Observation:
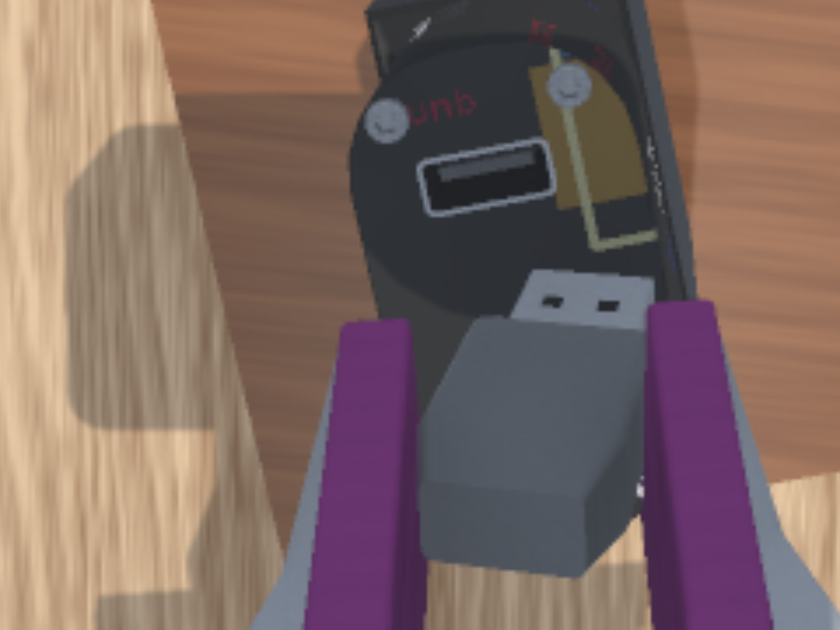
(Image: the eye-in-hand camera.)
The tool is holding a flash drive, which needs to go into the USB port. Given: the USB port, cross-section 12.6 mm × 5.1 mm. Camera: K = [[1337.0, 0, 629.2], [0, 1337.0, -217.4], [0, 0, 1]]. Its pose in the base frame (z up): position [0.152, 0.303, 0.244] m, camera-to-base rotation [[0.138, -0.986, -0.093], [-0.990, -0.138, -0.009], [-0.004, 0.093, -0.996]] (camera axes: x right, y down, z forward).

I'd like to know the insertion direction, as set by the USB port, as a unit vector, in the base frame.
[0.00, 0.00, -1.00]

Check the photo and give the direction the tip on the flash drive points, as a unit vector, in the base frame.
[0.10, -0.17, -0.98]

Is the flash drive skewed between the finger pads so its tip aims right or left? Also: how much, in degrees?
right, 16°

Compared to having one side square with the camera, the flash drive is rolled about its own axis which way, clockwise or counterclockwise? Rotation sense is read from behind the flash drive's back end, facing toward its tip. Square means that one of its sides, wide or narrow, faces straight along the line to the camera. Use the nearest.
counterclockwise

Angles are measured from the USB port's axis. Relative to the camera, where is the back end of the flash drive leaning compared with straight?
Away from the camera

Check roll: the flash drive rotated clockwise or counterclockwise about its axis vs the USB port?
clockwise

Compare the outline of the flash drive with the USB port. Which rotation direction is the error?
Clockwise

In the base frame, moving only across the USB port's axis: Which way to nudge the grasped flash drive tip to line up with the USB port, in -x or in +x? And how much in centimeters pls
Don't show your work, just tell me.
+x, 0.75 cm

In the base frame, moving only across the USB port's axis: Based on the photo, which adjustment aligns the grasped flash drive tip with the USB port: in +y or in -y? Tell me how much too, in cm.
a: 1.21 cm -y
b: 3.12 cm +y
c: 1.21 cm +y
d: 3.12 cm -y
c

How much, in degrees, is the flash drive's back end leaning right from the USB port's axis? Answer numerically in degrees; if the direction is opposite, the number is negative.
-9

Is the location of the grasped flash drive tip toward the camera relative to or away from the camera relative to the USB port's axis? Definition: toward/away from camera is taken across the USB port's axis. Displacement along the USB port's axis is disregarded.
away

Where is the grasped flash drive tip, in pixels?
(593, 293)

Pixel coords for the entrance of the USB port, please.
(487, 177)

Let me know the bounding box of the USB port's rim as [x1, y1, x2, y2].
[421, 142, 553, 213]

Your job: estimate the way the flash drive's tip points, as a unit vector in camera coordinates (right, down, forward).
[0.18, -0.16, 0.97]

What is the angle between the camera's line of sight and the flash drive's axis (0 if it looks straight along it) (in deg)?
32°

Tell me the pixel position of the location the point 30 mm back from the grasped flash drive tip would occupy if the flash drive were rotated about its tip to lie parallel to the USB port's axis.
(580, 483)

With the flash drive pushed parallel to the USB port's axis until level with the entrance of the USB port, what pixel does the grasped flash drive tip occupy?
(595, 264)
